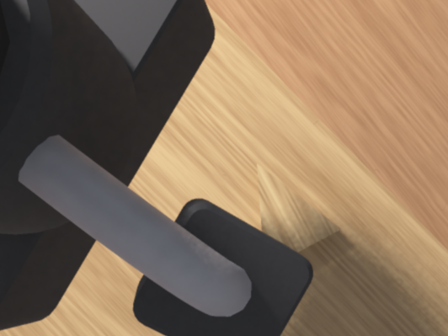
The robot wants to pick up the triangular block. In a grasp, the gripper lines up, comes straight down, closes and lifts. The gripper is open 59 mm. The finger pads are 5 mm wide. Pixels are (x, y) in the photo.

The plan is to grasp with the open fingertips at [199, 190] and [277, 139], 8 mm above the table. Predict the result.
The fingers miss it, and close on air.
